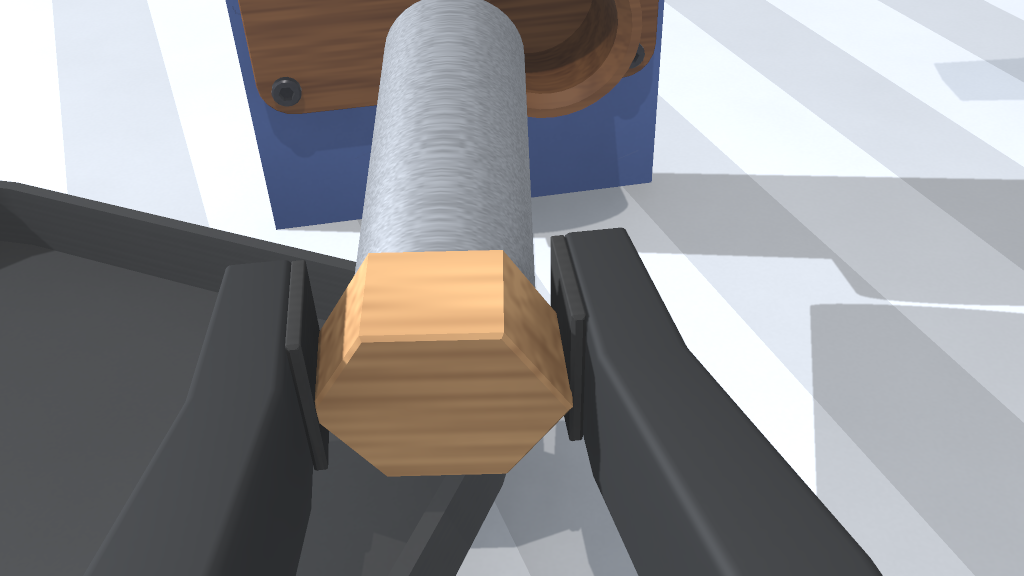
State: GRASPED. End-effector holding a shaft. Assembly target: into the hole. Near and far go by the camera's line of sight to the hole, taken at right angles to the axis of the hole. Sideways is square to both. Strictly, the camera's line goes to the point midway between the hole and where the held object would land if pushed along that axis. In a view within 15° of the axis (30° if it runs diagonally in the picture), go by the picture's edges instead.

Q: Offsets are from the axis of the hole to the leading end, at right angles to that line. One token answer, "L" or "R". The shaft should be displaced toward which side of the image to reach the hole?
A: R

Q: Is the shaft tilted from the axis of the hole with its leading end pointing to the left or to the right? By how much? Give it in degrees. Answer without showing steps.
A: Right, 11°

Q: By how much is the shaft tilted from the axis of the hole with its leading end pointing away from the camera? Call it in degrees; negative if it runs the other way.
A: -4

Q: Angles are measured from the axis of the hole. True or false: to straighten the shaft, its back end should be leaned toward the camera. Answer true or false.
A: true

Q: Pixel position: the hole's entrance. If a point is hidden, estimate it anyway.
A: (552,35)

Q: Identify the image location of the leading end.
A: (454,57)

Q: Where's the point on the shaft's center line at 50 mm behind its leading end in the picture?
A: (445,271)

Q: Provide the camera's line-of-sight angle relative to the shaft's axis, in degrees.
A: 33°

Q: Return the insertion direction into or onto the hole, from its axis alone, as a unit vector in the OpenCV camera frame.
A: [-0.18, -0.61, 0.77]

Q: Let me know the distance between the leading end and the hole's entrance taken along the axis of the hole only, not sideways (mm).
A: 2 mm

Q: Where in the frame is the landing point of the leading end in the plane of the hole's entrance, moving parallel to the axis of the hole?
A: (452,50)

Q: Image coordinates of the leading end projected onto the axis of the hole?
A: (555,41)
